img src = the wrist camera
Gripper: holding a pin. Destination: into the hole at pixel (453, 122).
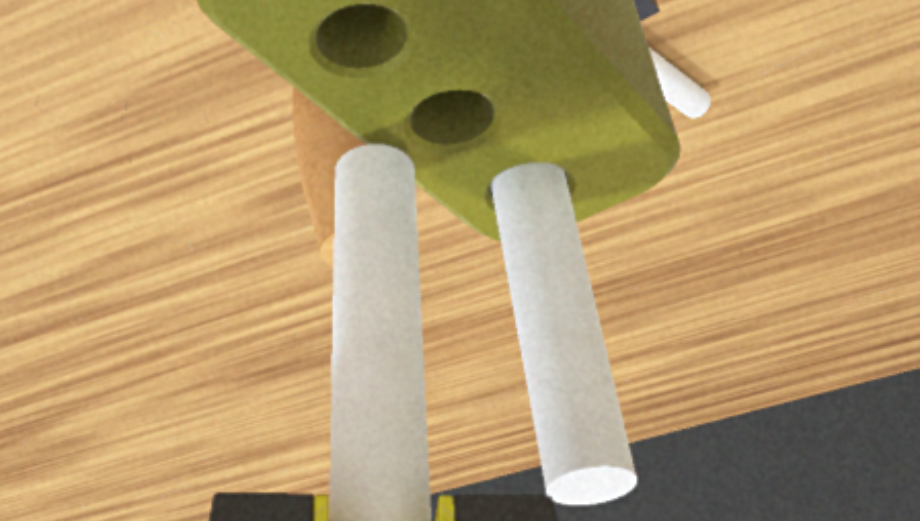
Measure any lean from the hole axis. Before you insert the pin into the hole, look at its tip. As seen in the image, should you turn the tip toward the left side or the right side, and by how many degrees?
The left side, 3 degrees
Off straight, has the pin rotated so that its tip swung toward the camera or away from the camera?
Away from the camera
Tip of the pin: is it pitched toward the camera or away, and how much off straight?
Away, 5°
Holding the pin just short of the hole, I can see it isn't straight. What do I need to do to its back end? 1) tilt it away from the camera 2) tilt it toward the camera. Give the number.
1
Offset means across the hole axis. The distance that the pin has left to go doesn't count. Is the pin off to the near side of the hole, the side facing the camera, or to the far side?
far
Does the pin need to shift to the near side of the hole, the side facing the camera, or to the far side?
near
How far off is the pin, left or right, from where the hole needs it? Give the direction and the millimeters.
10 mm left
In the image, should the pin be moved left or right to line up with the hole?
Right
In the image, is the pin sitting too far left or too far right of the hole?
Left
